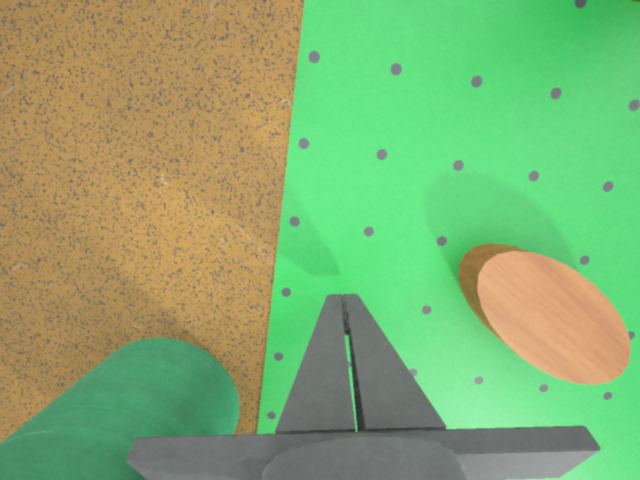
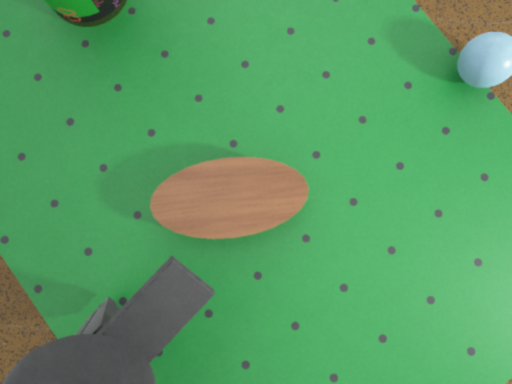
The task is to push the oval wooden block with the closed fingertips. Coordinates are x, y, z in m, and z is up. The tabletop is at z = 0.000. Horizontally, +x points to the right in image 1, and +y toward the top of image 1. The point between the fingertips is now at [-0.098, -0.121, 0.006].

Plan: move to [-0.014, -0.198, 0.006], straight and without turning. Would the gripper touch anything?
No.

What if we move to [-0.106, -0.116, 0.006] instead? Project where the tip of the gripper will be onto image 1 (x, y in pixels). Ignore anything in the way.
[325, 285]

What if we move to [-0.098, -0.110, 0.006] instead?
[342, 275]

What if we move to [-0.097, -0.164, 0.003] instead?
[342, 370]
